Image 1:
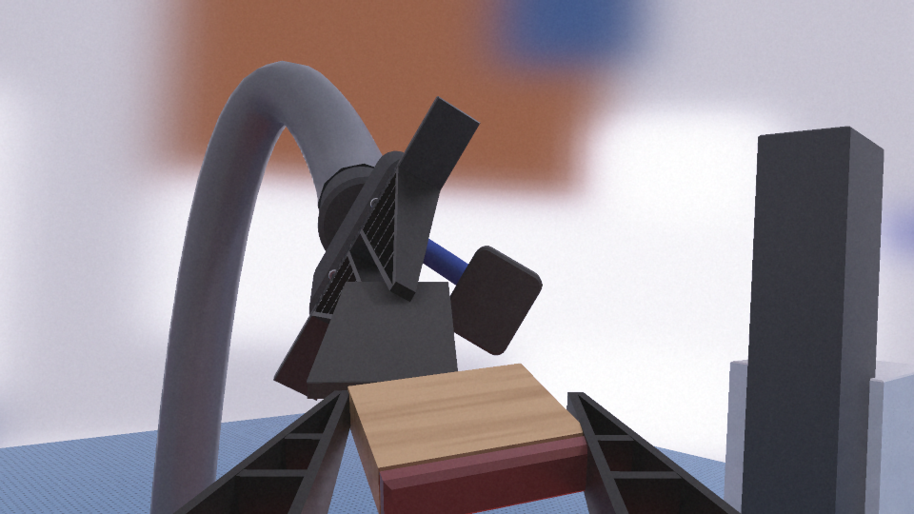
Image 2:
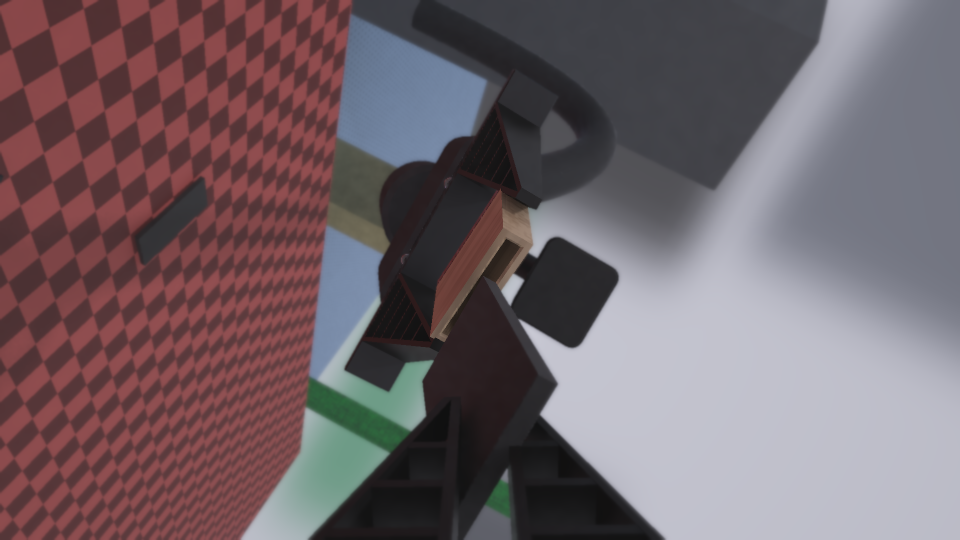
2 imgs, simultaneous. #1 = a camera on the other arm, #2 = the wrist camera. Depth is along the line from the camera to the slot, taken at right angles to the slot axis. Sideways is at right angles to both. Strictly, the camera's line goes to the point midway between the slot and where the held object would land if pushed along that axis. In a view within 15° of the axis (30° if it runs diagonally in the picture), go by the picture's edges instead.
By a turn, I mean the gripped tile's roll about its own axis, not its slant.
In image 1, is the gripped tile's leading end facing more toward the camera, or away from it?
Toward

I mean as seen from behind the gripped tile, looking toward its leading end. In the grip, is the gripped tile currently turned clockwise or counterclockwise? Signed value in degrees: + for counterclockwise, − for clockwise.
-30.8

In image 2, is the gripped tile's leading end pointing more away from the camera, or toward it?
Away
